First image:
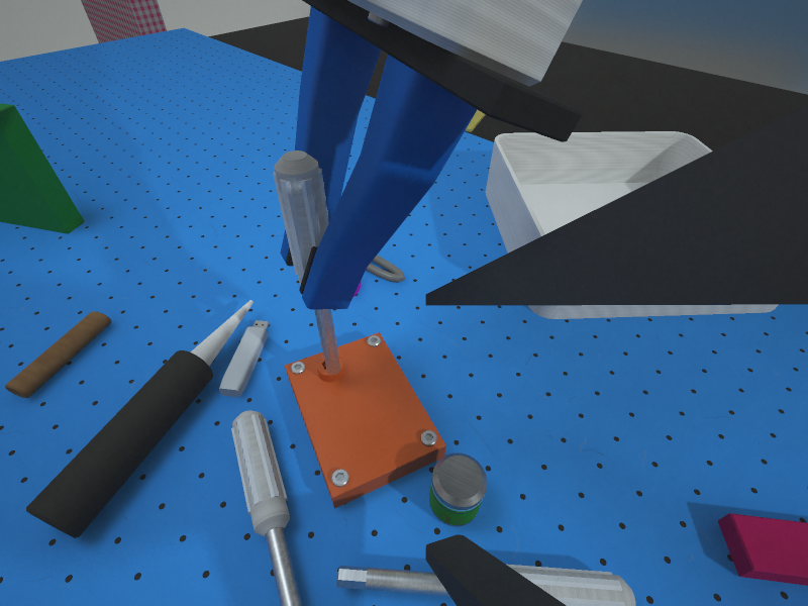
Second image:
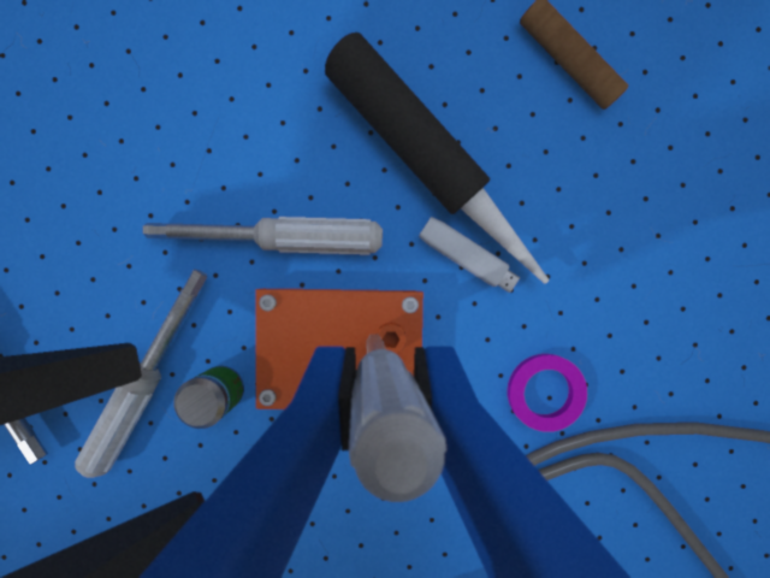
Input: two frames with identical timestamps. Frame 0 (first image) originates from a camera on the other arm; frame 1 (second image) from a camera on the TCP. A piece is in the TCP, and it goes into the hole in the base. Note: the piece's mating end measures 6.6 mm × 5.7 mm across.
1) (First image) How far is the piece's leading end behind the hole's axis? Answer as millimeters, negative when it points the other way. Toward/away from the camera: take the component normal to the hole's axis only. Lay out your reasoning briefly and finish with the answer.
Tip at [333, 370], hole at [329, 364]
Gap along the axis ≈ 3.2 mm
Pushed straight in, it lands at [334, 374]
Its miss has a component of 11.2 px toward the viewer
Scale that way ≈ 1.72 px/mm
Offset = 11.2 / 1.72 = 6.5 mm
Final answer: -6.5
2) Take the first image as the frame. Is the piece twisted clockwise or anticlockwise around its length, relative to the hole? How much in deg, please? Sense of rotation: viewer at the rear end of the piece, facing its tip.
1 degree anticlockwise
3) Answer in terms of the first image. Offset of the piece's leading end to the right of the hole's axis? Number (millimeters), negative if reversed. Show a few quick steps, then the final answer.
Tip at [333, 370], hole at [329, 364]
Gap along the axis ≈ 3.2 mm
Pushed straight in, it lands at [334, 374]
Its miss has a component of 3.1 px to the right
Scale that way ≈ 2.18 px/mm
Offset = 3.1 / 2.18 = 1.4 mm
Final answer: +1.4
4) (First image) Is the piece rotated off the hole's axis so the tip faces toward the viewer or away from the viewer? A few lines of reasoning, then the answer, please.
Tip at [333, 370]
50 mm back along its center line: [318, 285]
If it were straight, that would be at [321, 290]
The difference has a component of 5.7 px away from the viewer
At about 1.79 px/mm, that's 5.7 / 1.79 = 3.2 mm
Its rear end leans asin(3.2 / 50) = 4° that way, so its tip points toward the viewer
Final answer: Toward
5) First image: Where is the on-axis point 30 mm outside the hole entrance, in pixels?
[322, 320]
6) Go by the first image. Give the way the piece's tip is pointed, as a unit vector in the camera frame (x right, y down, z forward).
[0.02, 0.74, 0.67]
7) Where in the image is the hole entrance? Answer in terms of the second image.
[391, 339]
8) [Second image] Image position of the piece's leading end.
[374, 341]
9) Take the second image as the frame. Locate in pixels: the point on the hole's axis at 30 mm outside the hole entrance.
[392, 355]
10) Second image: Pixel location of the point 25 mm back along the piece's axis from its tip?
[377, 354]
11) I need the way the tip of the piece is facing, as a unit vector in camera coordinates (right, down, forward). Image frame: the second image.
[-0.07, -0.04, 1.00]
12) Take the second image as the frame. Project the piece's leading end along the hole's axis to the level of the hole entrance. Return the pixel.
[374, 339]
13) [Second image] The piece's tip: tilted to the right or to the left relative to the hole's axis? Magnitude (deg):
4 degrees left
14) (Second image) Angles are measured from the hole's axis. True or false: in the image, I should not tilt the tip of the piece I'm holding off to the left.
True
